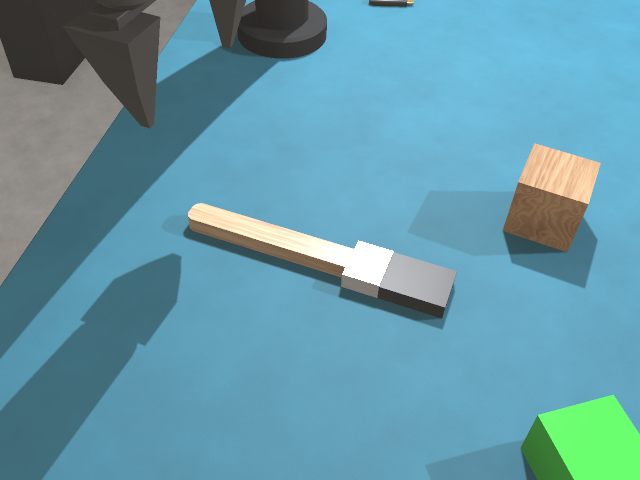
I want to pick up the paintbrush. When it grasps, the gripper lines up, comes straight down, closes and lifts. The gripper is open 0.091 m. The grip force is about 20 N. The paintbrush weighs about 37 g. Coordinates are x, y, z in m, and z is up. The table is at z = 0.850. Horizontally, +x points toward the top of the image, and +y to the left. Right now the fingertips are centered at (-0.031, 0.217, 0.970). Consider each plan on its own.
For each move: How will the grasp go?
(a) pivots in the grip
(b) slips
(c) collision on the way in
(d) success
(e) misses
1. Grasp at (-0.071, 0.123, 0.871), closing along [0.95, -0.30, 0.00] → e
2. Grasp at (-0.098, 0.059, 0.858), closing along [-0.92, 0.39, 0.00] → d
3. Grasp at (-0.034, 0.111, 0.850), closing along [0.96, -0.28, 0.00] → c
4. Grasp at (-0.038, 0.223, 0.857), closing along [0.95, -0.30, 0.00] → d
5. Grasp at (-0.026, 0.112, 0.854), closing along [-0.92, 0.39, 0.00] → c
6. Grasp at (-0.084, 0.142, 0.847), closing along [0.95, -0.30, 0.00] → c
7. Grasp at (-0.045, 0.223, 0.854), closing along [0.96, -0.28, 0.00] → d
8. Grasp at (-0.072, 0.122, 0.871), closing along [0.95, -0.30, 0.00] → e
